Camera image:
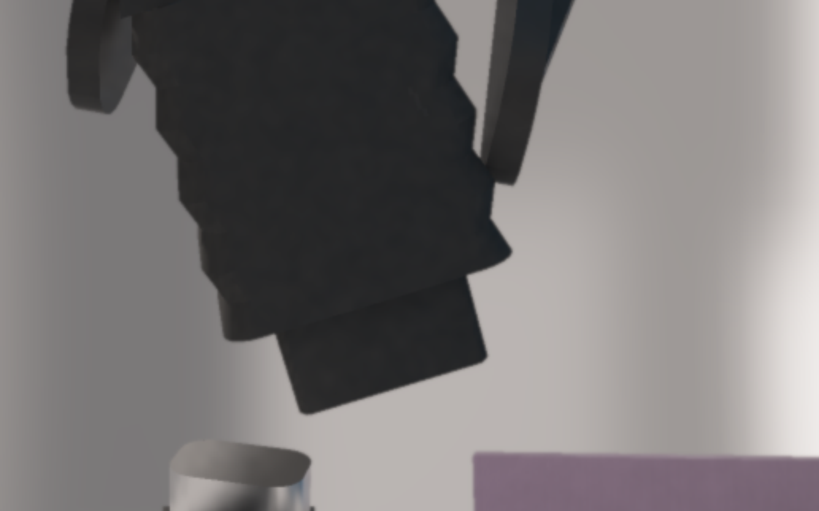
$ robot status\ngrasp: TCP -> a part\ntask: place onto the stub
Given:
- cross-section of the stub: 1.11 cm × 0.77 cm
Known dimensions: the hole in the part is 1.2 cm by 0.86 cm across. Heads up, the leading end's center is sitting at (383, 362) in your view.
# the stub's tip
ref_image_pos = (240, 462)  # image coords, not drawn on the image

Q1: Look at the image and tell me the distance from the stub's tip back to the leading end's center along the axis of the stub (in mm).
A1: 3 mm
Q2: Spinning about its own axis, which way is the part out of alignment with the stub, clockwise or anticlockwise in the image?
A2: It's out anticlockwise.
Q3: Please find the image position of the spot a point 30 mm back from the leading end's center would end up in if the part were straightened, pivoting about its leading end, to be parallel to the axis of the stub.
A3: (398, 35)
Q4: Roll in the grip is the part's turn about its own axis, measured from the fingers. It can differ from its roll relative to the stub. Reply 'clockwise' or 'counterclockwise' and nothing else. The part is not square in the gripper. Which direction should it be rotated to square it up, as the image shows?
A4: clockwise
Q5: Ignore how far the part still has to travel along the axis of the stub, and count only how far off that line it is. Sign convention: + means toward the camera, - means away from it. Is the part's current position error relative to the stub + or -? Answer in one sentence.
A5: The error is -.
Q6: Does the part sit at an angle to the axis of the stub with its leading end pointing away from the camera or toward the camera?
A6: Away
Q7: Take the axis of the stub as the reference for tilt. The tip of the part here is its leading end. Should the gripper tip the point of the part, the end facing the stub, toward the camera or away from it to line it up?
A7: Toward the camera
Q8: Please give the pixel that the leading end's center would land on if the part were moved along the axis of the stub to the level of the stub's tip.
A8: (381, 394)
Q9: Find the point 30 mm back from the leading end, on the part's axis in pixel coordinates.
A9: (293, 51)
